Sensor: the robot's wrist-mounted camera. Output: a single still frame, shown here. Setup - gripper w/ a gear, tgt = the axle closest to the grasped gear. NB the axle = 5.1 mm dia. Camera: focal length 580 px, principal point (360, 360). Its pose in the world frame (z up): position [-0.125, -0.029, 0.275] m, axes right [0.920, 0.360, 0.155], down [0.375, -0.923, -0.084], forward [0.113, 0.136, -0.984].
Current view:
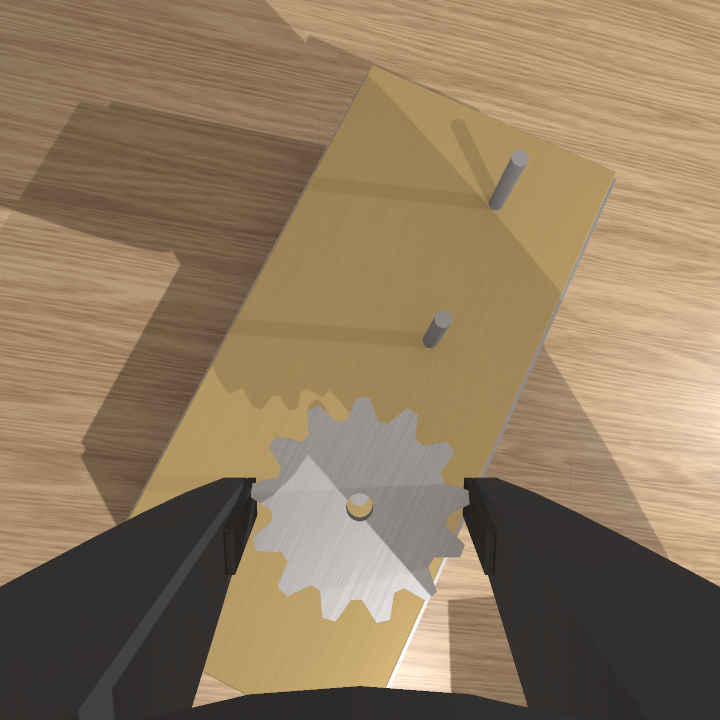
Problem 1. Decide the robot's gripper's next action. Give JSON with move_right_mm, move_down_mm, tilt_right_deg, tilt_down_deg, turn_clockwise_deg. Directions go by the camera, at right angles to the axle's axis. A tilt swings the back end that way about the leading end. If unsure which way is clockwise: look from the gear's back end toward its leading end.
{"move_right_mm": -0.2, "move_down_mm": 0.0, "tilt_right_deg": 0, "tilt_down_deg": 0, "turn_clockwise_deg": 0}
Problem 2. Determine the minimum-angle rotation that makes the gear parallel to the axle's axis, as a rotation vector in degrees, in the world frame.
[0, 0, 0]
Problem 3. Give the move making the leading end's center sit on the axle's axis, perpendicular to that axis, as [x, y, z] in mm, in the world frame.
[-0.2, -0.1, 0.0]
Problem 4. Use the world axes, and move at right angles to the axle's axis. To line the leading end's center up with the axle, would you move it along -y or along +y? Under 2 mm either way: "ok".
ok
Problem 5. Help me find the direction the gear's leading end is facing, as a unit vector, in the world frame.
[0.17, -0.02, -0.98]
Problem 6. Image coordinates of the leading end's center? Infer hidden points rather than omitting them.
(359, 504)
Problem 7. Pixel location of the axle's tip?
(359, 495)
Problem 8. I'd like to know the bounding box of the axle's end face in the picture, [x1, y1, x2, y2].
[349, 486, 368, 505]
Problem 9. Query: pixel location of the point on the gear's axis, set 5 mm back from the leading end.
(359, 506)
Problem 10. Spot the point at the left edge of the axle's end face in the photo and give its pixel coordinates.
(349, 495)
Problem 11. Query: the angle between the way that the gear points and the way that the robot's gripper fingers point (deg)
21°
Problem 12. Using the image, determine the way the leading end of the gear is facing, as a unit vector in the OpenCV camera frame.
[0.00, 0.16, 0.99]
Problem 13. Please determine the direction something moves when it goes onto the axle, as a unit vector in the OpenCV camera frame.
[0.00, 0.16, 0.99]
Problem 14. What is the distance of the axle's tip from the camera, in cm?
16.0 cm
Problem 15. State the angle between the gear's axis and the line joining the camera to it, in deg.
5°
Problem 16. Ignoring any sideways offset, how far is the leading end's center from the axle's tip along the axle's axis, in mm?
Can't tell exactly when looking along the axis: roughly 12 to 29 mm. A look from the side would help.
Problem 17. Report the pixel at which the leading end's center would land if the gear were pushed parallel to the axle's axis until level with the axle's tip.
(359, 495)
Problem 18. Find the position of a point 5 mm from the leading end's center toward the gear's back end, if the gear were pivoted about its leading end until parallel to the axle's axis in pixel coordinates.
(359, 506)
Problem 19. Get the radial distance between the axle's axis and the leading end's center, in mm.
0.2 mm
